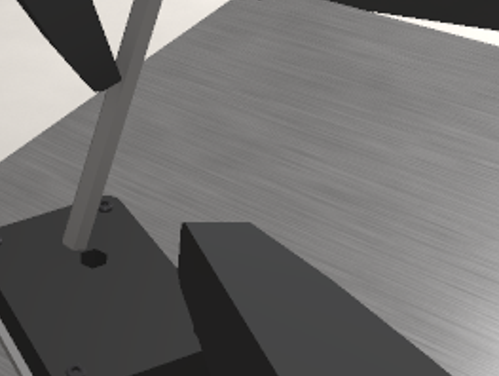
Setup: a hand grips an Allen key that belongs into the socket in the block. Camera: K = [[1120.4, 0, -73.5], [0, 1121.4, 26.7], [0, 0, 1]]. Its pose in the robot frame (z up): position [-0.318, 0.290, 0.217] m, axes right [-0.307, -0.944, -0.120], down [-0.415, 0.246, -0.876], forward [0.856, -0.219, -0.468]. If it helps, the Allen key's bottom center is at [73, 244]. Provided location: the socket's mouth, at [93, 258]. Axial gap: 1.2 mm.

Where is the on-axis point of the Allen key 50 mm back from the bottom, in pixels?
[122, 83]
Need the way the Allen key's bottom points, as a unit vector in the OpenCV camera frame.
[-0.20, 0.89, 0.40]
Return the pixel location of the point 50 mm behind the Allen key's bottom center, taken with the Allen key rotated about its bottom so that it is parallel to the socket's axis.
[62, 87]
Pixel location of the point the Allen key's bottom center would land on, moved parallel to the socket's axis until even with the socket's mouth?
[74, 247]
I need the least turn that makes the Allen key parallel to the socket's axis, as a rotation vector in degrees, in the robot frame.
[-19, 2, 0]
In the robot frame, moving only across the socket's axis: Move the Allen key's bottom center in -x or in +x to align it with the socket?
-x
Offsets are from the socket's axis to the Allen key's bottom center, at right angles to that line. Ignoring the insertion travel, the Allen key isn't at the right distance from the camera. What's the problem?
It's too far from the camera.
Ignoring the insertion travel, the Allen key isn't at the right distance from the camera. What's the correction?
Bring it closer to the camera.
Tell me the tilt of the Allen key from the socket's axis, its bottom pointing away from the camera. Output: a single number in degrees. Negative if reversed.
-5.5
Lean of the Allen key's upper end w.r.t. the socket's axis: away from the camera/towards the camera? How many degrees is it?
away, 5.5 degrees
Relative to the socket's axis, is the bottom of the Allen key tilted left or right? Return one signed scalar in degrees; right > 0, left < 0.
-17.8
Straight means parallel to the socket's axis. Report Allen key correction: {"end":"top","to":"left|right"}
{"end":"top","to":"left"}
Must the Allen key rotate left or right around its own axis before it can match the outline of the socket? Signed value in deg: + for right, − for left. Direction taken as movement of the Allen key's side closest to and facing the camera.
0.0
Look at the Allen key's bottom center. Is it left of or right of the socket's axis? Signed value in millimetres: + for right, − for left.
-5
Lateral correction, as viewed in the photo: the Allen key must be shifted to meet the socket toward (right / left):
Right
